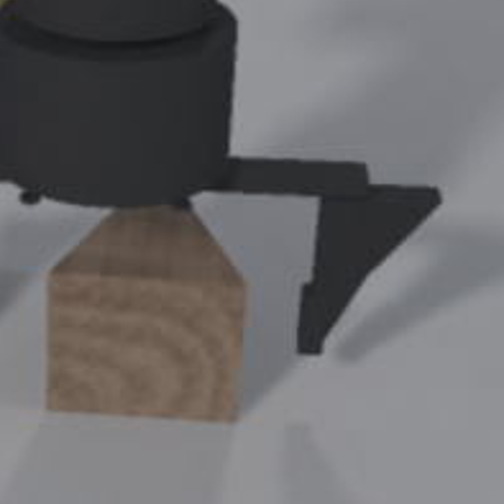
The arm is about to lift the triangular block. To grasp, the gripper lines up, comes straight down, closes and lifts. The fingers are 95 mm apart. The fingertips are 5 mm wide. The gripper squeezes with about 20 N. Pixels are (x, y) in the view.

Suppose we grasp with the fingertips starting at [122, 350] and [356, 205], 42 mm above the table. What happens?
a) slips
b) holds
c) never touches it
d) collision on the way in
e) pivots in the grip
c
